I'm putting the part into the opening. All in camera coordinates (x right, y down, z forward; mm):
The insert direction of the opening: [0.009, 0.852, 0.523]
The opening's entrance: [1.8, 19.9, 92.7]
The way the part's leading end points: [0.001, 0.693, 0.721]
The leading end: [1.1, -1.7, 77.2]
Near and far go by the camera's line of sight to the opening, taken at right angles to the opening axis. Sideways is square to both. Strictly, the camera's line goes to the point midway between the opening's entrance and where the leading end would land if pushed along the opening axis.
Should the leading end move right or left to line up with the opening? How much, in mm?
right, 0.4 mm
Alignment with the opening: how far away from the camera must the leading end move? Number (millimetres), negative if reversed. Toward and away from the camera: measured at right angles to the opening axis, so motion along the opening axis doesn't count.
2.0
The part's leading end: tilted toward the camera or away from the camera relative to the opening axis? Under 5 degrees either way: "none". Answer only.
away
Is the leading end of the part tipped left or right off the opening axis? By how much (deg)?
left, 1 degree
